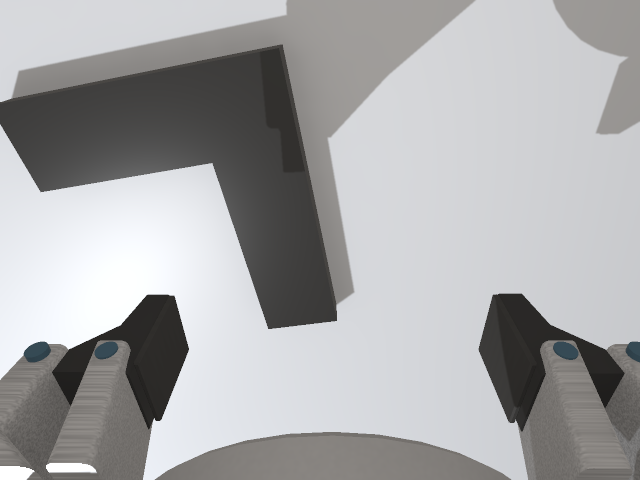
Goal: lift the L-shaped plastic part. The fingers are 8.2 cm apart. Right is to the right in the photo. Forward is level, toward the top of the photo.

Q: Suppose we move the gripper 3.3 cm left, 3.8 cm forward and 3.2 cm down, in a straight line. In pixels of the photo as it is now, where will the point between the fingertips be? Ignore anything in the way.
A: [221, 145]

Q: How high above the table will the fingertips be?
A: 2.3 cm

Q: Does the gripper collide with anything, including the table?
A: No.

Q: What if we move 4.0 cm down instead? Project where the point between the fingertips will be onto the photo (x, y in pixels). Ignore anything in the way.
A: [331, 243]

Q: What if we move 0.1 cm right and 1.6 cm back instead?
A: [334, 364]
